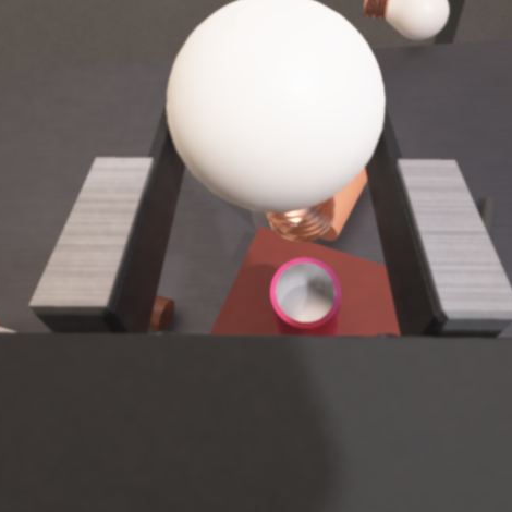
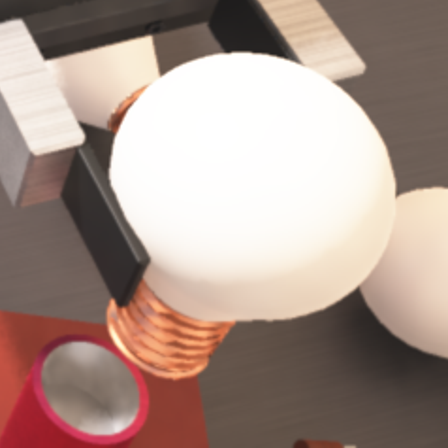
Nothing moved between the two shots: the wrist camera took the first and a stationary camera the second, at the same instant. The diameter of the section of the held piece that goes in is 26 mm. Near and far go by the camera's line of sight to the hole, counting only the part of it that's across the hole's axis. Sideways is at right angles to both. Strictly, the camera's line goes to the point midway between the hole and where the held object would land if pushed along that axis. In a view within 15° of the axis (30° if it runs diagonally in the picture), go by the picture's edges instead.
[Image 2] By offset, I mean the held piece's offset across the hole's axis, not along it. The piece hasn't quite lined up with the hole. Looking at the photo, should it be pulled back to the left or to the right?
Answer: It should be pulled back to the left.
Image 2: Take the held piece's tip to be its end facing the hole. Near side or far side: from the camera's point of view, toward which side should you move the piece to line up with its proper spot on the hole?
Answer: Far side
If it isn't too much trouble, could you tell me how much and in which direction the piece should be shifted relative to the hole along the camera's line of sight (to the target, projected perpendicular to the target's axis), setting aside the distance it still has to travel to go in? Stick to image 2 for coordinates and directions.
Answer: 6.3 mm away from the camera
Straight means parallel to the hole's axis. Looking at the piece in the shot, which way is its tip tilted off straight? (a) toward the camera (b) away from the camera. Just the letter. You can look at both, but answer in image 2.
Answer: a
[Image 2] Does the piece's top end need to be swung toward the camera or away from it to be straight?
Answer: The top end needs to be swung toward the camera.
